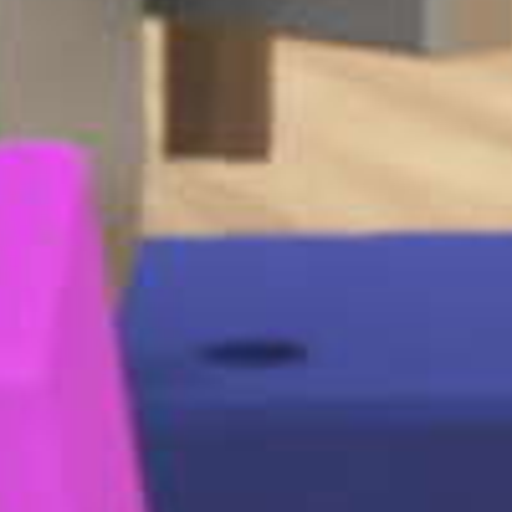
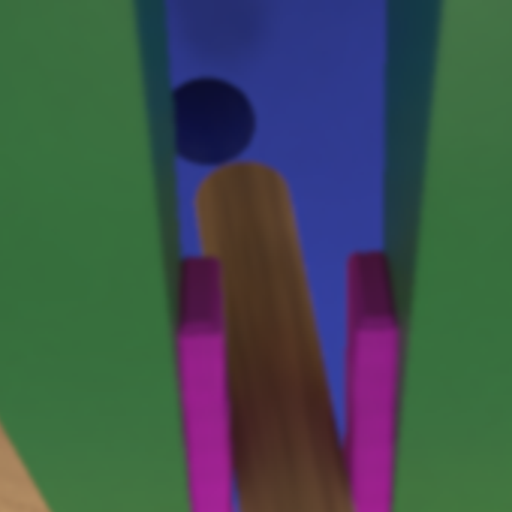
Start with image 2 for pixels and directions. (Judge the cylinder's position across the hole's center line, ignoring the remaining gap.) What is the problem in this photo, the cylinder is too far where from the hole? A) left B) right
B
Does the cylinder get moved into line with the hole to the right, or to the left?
left
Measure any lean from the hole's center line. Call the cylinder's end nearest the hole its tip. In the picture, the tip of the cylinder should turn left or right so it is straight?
right
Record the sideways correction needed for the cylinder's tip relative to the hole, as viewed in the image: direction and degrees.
Right, 6°
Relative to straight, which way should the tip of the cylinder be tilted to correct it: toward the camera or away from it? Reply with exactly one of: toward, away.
away
